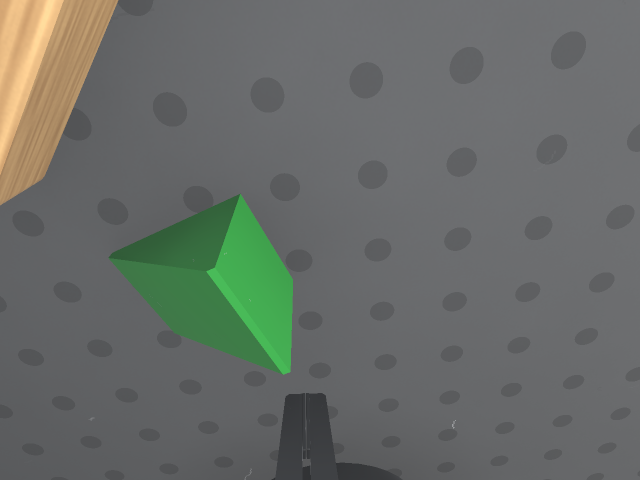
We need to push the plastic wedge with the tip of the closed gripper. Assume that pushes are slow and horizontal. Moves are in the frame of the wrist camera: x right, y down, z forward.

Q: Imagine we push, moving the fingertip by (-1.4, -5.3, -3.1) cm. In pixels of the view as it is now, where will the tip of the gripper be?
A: (250, 253)

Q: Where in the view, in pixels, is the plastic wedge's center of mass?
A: (215, 284)

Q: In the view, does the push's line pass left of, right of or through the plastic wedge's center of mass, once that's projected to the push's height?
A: Right of it

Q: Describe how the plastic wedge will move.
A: It slides, and turns counterclockwise by about 30° (seen from above).

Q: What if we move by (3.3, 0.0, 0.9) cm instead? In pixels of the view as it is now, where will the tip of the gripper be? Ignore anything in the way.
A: (392, 388)

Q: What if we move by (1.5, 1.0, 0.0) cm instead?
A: (346, 424)
